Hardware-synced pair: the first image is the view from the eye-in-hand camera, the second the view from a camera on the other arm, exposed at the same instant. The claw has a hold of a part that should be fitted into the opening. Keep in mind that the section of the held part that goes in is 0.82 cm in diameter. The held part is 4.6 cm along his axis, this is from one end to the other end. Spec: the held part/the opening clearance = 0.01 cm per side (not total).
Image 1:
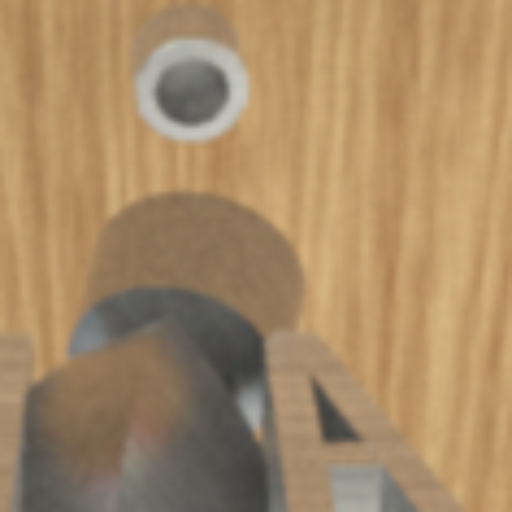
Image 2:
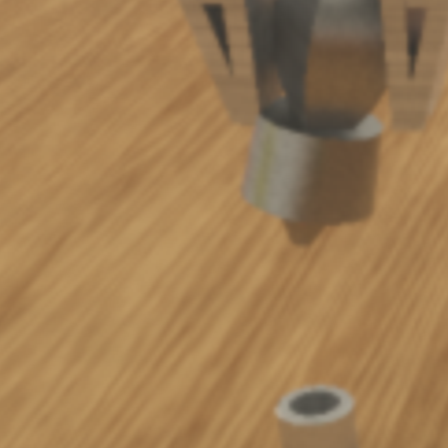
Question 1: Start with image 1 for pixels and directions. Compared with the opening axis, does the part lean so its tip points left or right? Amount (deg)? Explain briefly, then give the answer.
Tip at (209, 238)
30 mm back along its center line: (150, 448)
If it were straight, that would be at (238, 426)
The difference has a component of 90.5 px left
At about 12.04 px/mm, that's 90.5 / 12.04 = 7.5 mm
Its tail end leans asin(7.5 / 30) = 14° that way, so its tip points right
So: right, 14°
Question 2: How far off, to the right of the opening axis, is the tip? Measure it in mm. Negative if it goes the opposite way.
-0.6
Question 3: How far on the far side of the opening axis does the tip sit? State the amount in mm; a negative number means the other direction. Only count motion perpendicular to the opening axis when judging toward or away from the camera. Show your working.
Image 1: tip at (209, 238), opening at (192, 92)
Image 2: tip at (300, 241), opening at (314, 403)
Let g be the gap along the axis, d the offset away from image 1's camera, and s the offset to the right in image 1
s ≈ -0.6 mm
In image 1 it looks 14.2 mm out along the axis: 0.44 g + 0.9 d = 14.2
In image 2 it looks 25.1 mm out along the axis: 0.88 g + 0.47 d + 0.1 s = 25.1
Solving: g = 27.3 mm, d = 2.4 mm
So: 2.4
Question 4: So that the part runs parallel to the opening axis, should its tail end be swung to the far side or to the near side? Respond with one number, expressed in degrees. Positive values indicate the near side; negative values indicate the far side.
3
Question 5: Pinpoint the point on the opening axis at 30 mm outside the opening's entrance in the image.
(214, 231)
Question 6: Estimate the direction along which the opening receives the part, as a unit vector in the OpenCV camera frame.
[-0.07, -0.50, 0.86]
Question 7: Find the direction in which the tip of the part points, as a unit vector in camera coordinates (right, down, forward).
[0.17, -0.57, 0.80]
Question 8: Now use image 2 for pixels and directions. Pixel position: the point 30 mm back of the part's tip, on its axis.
(330, 53)
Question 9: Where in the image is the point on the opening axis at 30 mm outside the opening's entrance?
(293, 232)
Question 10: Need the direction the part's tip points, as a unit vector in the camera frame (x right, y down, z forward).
[-0.15, 0.87, 0.47]
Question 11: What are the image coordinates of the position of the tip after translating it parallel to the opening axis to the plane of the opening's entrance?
(319, 396)
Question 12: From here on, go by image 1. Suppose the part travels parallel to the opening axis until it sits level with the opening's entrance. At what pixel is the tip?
(190, 111)
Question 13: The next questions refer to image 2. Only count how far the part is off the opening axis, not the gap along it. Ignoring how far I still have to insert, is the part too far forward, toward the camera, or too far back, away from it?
It's too far back.
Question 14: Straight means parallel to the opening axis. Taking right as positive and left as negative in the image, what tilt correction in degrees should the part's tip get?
15°
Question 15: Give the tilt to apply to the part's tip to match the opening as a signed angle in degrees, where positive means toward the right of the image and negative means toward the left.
+15°
